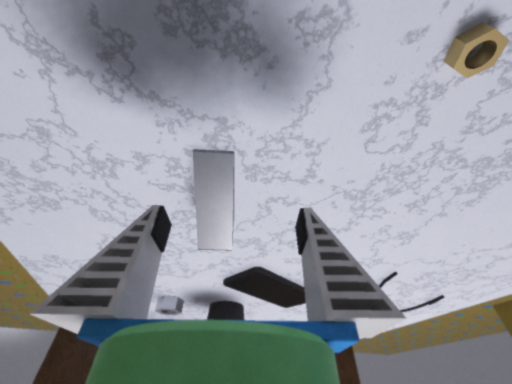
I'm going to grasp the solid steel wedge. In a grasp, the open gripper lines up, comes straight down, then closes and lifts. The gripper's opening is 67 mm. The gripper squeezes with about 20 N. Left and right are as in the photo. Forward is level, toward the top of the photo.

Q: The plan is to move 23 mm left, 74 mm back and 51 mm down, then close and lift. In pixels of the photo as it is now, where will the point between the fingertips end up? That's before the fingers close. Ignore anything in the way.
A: [216, 217]

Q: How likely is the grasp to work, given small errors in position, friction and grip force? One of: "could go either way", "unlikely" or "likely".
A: likely
